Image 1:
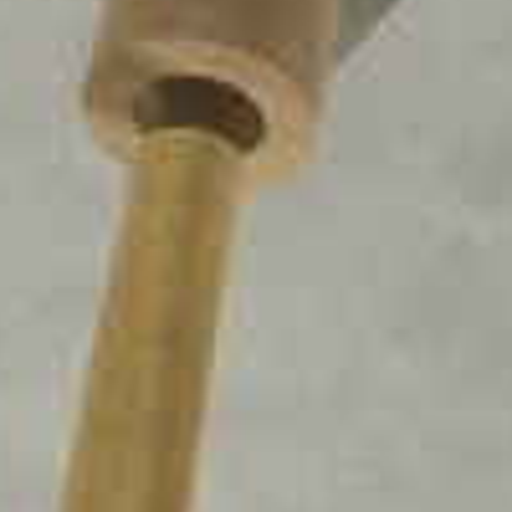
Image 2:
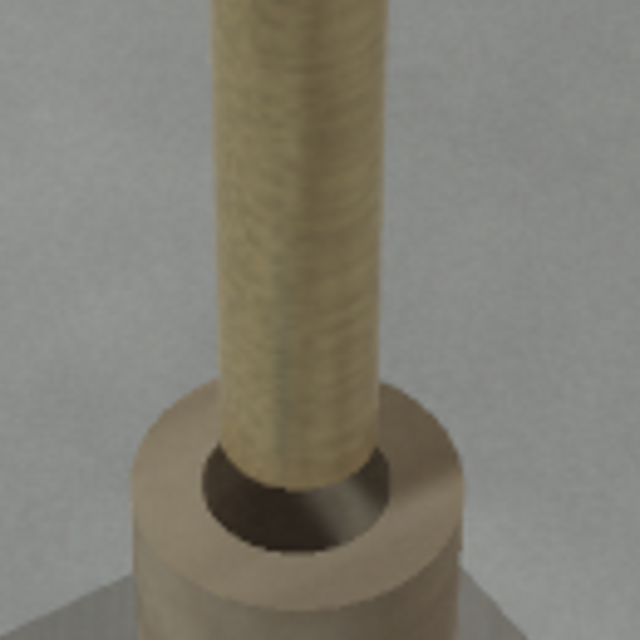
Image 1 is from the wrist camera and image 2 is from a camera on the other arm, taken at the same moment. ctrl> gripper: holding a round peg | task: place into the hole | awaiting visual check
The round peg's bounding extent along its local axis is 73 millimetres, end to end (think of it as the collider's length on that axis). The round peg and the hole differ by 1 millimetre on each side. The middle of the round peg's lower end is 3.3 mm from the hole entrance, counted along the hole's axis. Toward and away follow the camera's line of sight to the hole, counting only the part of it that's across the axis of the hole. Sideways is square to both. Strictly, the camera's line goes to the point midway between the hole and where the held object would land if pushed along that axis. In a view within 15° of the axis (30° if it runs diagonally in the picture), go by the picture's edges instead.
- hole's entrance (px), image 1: (198, 120)
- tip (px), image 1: (192, 152)
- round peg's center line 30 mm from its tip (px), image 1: (126, 502)
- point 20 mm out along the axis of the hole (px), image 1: (154, 337)
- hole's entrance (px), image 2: (296, 482)
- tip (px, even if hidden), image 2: (298, 445)
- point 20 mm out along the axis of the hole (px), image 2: (297, 225)
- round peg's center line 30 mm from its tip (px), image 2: (298, 32)
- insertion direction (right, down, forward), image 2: [0.05, 0.72, 0.70]
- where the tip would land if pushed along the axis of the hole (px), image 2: (298, 484)
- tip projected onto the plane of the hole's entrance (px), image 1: (199, 119)
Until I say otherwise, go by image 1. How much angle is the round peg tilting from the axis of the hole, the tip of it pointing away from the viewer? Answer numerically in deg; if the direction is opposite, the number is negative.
0.1
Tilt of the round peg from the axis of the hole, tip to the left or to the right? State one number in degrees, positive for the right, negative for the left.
-0.2
